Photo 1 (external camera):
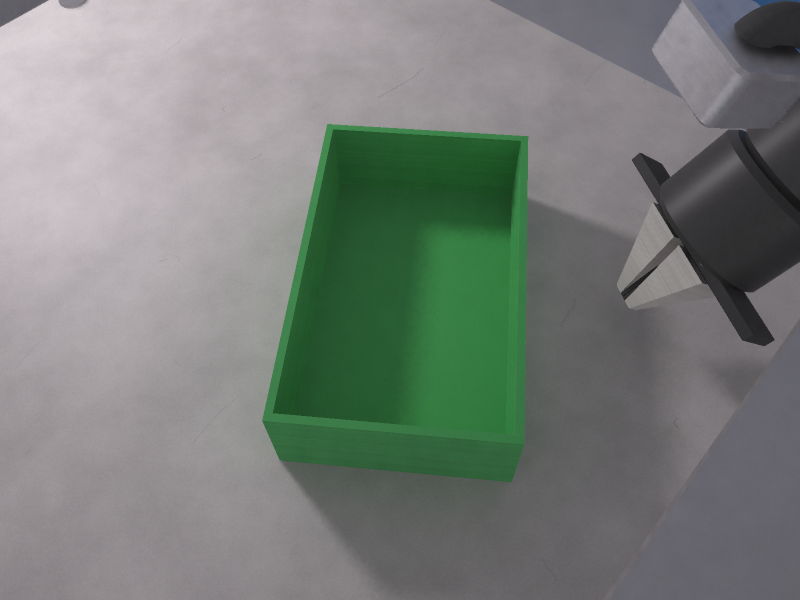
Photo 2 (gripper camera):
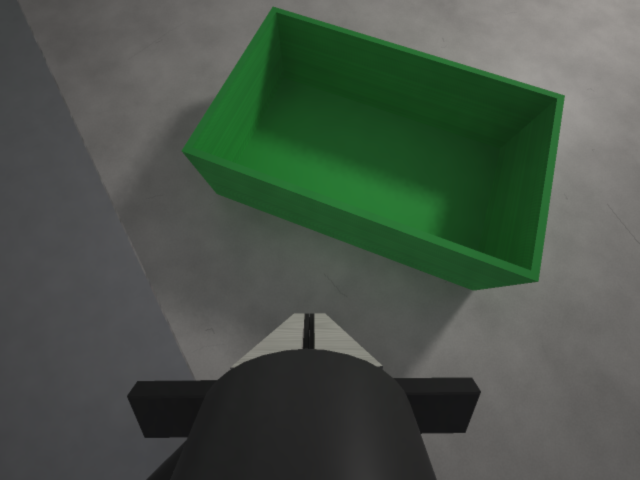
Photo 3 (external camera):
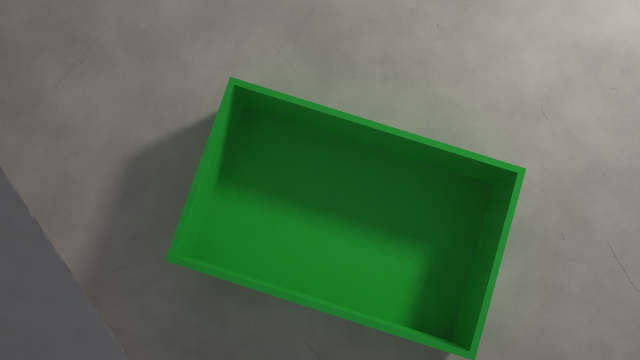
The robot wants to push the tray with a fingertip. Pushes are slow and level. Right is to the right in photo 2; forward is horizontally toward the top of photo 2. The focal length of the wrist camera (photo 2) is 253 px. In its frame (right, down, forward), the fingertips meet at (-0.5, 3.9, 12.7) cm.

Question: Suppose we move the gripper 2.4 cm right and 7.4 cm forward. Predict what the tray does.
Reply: It slides along with almost no turn.

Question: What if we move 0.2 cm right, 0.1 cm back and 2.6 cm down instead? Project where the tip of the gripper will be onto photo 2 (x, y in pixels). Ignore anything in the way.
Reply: (313, 317)
